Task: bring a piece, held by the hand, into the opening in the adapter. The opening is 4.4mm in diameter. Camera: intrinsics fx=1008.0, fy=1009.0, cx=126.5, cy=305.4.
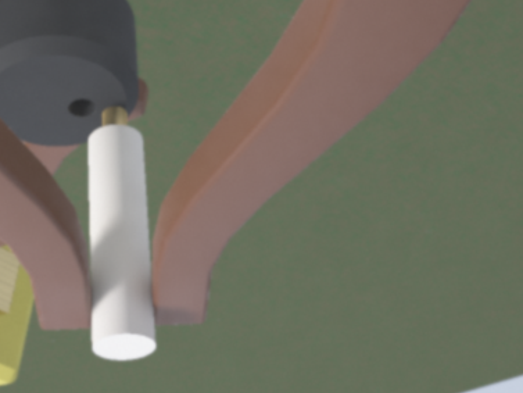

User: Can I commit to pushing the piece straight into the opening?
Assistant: Not yet. Swing the piece's back end 2° toward the camera, pivoting on its leading end. Move the piece 5 mm left. Then slide it straight in.
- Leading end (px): [114, 113]
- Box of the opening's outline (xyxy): [68, 99, 95, 116]
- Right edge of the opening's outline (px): [95, 107]
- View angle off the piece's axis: 53°
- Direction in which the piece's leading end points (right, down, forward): [-0.04, -0.90, 0.44]
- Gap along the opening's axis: 1 mm
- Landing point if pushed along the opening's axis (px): [114, 109]
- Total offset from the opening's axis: 5 mm
